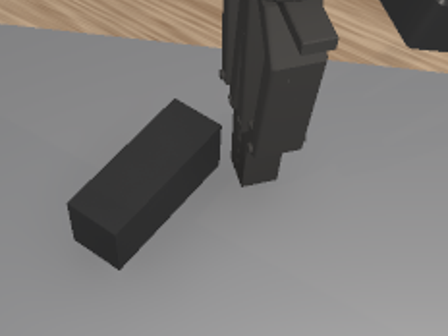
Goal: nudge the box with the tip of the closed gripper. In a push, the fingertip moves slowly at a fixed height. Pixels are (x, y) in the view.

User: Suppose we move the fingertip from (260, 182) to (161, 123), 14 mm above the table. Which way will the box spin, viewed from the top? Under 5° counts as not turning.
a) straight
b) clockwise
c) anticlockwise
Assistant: c
